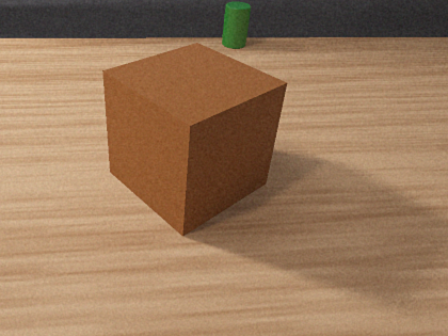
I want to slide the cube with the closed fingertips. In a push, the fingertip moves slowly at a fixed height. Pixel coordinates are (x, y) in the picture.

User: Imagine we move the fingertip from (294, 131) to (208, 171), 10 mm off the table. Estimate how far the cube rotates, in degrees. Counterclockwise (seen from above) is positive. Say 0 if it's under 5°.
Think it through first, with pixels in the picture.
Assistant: In the picture, it goes mostly left.
The center of mass is at (190, 131). Projected to the push's height, it's at (188, 163).
The push's line passes below the center of mass.
Pushing left, below the center of mass, turns it clockwise.
Answer: -15
